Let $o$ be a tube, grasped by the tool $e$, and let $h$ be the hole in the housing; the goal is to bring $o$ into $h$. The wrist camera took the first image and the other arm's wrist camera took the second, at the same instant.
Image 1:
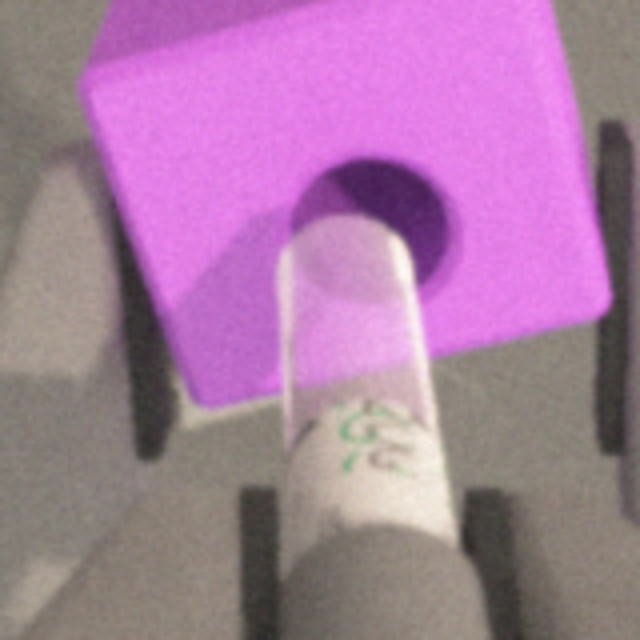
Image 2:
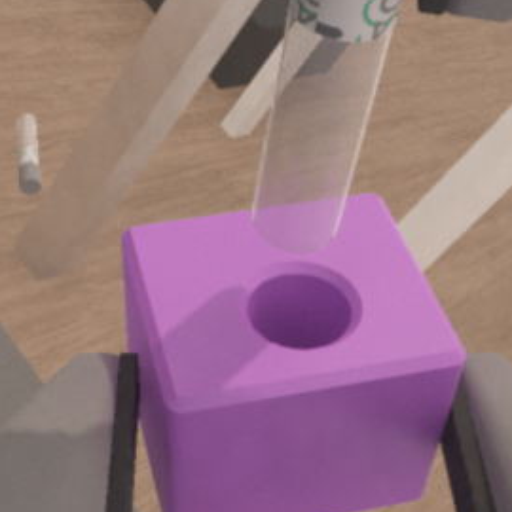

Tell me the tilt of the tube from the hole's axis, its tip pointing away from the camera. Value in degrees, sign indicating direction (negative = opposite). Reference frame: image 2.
1
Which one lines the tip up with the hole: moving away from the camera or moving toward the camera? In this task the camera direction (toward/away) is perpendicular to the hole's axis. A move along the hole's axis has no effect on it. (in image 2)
Toward
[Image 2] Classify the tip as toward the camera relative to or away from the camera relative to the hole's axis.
Away
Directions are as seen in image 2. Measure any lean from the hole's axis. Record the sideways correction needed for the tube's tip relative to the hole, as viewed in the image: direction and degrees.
Right, 5°
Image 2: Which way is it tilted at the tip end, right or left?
left
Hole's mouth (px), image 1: (368, 238)
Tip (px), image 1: (343, 269)
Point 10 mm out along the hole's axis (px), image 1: (364, 298)
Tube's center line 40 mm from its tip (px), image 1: (380, 610)
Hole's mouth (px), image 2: (300, 303)
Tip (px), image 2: (293, 225)
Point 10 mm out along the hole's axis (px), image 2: (308, 236)
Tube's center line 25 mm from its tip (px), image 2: (341, 17)
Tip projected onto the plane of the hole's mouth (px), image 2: (286, 290)
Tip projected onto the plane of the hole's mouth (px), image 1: (348, 212)
